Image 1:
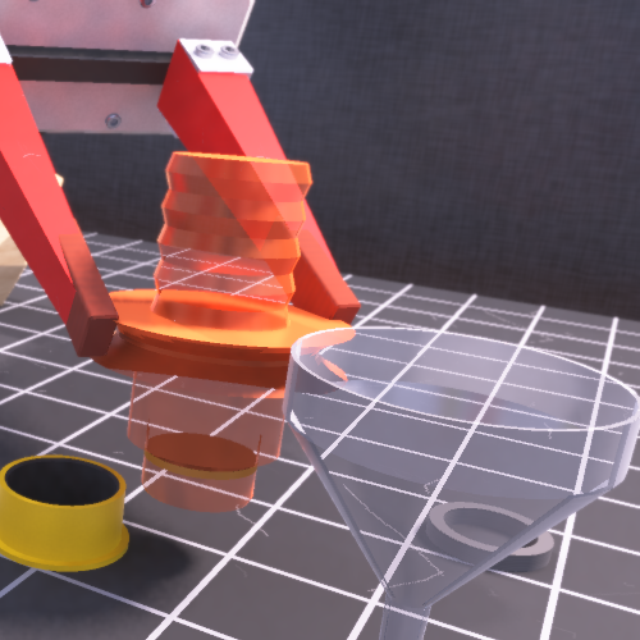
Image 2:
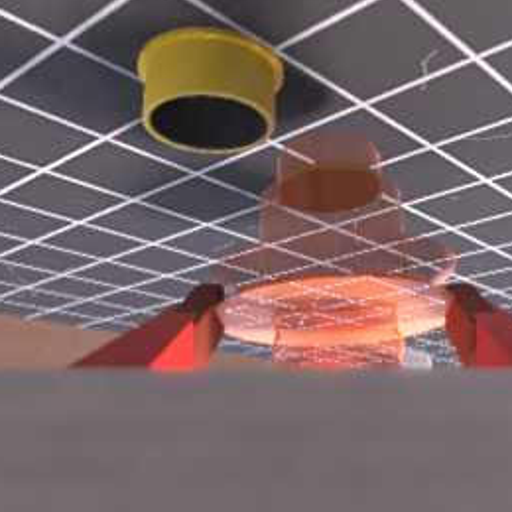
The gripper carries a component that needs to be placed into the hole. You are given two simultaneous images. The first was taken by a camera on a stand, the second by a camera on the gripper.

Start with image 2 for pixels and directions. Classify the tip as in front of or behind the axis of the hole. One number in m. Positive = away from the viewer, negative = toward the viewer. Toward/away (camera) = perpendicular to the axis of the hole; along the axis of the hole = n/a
0.012
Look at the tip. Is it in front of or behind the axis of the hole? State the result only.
Behind
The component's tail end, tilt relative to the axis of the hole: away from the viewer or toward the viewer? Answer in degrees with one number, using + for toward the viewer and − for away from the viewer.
2.6
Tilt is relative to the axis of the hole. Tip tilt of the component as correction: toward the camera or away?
As correction, the tip should be tilted 2.6° toward the camera.
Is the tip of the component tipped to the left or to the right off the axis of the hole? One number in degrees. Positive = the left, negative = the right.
1.6
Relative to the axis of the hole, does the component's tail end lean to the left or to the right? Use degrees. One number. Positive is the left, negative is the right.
-1.6
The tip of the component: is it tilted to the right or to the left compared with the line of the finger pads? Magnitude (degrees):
Left, 2.8°
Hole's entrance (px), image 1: [62, 480]
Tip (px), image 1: [195, 491]
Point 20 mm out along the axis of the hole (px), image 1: [68, 401]
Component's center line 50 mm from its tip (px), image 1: [224, 279]
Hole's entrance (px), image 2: [209, 124]
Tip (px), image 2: [328, 156]
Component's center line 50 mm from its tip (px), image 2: [338, 350]
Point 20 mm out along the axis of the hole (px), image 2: [205, 204]
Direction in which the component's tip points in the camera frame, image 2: [-0.05, -0.93, 0.37]
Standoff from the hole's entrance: 0.002 m
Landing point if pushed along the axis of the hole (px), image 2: [327, 150]
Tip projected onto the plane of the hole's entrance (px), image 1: [195, 497]
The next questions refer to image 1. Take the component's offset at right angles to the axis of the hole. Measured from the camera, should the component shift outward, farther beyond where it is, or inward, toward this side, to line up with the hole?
Outward
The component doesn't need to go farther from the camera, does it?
Yes, it does.
